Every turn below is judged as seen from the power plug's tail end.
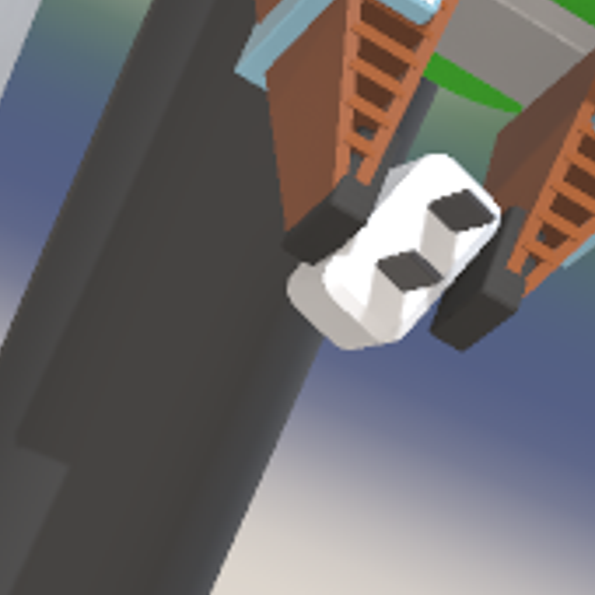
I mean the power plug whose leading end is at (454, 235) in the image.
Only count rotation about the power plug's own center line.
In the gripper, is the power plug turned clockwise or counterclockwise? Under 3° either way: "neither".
counterclockwise
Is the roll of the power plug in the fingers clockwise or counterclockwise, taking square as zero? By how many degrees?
14° counterclockwise
